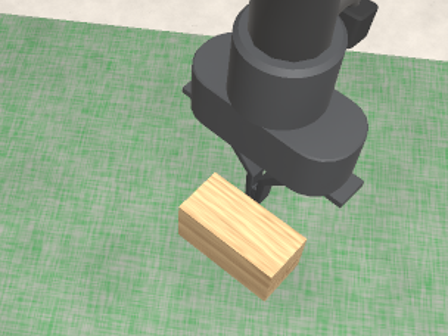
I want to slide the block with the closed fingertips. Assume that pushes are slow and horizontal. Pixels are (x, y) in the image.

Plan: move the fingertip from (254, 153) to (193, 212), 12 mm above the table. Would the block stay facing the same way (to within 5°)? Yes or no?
No
